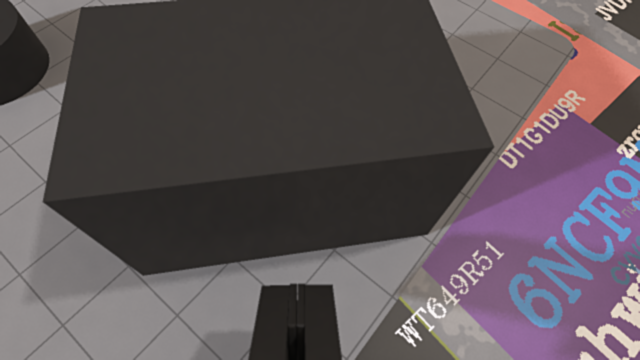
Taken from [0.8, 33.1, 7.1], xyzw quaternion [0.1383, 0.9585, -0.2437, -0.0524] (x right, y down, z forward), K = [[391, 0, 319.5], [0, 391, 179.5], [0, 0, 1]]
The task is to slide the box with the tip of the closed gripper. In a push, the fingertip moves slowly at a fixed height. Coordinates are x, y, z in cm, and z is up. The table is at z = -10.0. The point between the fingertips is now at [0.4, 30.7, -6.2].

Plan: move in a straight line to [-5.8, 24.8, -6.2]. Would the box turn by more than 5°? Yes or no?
Yes

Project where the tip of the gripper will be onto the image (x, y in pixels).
[402, 127]

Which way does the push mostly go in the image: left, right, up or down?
up

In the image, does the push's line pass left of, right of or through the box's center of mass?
Right of it

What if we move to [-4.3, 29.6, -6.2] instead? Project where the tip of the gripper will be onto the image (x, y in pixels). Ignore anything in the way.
[416, 240]

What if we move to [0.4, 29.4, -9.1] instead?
[290, 292]

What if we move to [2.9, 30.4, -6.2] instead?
[220, 323]

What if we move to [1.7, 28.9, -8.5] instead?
[255, 284]

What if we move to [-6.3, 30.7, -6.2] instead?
[479, 255]

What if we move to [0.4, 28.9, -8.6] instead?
[286, 278]

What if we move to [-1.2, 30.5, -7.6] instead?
[340, 297]
